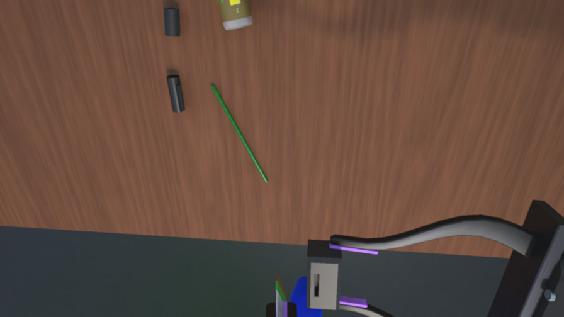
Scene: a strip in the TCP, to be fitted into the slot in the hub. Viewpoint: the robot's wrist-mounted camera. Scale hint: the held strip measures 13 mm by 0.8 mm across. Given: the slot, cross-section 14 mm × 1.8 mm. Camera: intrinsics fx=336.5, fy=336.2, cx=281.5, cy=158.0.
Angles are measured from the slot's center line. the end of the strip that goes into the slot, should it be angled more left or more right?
right

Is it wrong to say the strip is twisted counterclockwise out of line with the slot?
No

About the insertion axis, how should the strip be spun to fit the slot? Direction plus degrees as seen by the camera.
CW 18°

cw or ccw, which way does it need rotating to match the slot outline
cw

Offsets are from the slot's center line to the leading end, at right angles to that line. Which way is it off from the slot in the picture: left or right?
Left

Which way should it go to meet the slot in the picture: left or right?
Right
